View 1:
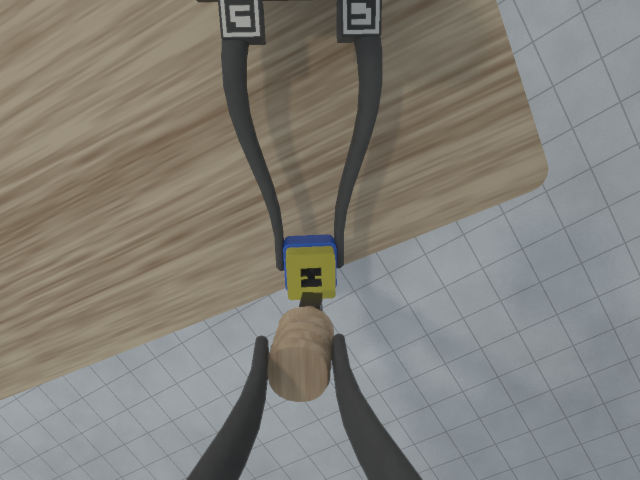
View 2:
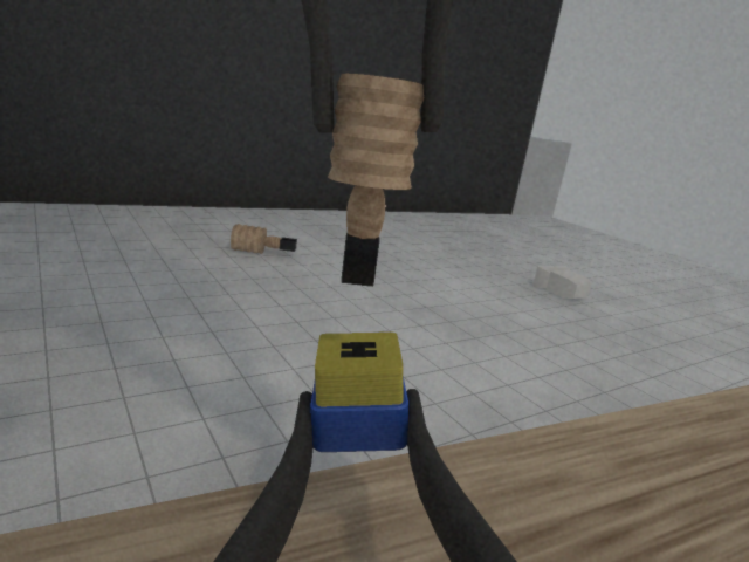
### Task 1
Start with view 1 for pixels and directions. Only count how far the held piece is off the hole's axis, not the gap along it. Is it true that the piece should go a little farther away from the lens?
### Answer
No

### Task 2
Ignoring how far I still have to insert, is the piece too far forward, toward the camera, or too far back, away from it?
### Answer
It's too far back.

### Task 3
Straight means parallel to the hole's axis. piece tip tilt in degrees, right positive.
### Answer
8

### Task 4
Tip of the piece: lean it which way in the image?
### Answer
Left

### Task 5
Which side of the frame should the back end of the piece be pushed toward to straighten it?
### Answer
Right
